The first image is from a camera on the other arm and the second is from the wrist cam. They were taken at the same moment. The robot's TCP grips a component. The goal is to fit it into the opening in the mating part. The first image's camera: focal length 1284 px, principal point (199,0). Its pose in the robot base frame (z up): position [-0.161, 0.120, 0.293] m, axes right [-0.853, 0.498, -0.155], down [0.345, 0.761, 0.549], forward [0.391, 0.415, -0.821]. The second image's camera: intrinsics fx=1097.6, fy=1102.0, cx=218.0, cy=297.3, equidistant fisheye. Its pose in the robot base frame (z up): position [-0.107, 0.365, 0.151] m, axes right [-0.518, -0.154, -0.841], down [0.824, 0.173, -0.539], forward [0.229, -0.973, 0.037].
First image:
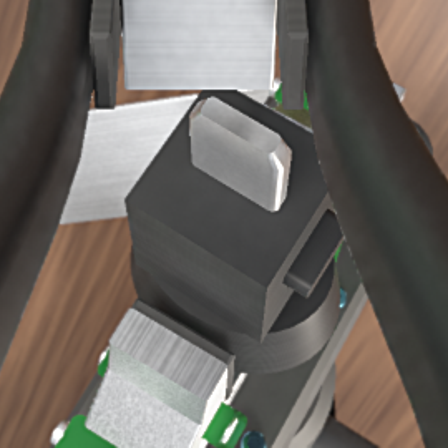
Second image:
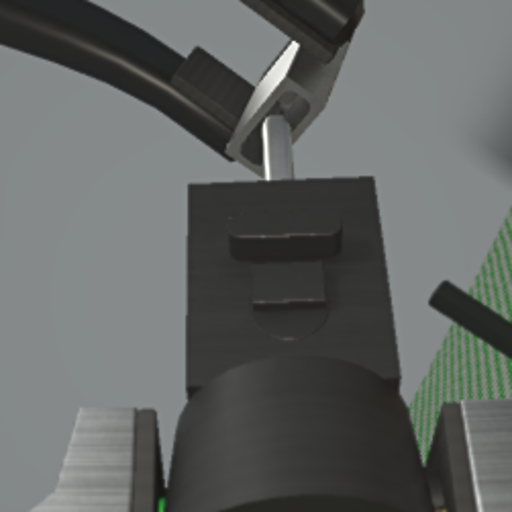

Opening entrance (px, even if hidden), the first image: (199,67)
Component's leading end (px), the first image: (240,124)
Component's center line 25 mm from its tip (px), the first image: (237,192)
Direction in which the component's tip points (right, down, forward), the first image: [-0.01, -0.49, -0.87]
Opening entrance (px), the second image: (273,129)
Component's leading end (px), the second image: (276,144)
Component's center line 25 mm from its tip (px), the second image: (284,278)
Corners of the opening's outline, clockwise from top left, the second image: (287,86), (314,105), (260,169), (235,151)
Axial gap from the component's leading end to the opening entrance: 10.7 mm
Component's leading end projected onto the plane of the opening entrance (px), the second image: (292,106)
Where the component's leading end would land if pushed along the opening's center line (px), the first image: (242,67)
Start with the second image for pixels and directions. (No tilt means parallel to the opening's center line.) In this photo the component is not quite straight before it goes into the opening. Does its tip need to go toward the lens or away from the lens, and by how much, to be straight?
Away from the lens, 4°
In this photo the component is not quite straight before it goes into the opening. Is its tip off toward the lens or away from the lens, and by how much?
Toward the lens, 4°
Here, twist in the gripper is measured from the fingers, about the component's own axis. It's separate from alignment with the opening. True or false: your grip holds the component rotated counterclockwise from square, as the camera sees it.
True
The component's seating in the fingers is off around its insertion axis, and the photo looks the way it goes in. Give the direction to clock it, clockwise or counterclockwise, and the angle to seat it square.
clockwise, 2°
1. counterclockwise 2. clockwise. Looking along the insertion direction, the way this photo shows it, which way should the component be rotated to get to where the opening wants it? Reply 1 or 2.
2
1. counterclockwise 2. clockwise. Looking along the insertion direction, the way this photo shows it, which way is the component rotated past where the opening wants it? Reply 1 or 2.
1
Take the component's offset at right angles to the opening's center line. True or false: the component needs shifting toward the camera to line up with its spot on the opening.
False
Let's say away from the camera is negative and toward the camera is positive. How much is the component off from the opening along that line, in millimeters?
+5.3 mm
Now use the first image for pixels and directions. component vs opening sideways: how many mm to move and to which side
5.5 mm, left
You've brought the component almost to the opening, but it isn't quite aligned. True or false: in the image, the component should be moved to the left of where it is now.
True
